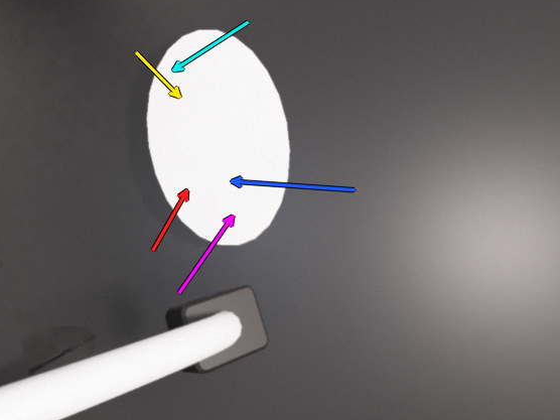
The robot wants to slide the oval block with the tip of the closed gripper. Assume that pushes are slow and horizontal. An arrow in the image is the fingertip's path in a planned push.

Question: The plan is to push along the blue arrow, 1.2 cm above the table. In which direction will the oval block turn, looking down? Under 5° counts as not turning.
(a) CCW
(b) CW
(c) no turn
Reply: b
